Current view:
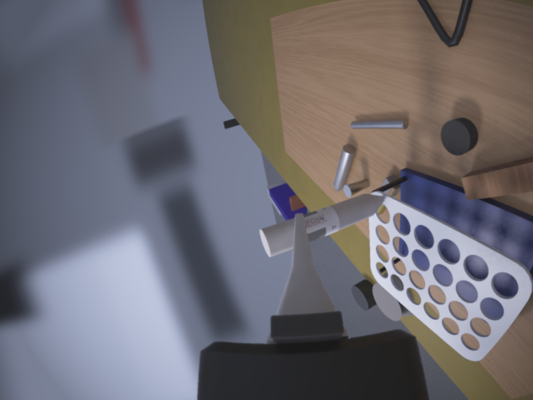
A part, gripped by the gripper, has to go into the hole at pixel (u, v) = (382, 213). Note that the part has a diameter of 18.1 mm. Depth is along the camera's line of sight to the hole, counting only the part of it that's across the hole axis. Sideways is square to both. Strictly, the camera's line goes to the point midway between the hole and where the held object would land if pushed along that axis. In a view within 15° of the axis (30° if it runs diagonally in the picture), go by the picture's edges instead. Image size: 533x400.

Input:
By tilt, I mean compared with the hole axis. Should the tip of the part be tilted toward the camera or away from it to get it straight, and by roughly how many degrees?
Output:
Toward the camera, 5°

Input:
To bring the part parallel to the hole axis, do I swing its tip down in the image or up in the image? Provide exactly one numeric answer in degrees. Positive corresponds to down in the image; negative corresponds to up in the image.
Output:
-3

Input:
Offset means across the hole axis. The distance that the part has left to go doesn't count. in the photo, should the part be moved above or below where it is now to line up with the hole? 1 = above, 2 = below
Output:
2

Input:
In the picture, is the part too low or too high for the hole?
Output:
It's too high in the picture.

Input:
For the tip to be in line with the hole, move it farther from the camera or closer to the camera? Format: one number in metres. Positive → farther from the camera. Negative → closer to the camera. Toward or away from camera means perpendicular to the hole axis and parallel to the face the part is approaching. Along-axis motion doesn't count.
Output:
+0.0118

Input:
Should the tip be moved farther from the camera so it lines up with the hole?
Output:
Yes
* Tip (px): [382, 198]
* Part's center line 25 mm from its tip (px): [358, 208]
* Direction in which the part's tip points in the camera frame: [0.89, -0.26, 0.38]
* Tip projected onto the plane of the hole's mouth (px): [384, 198]
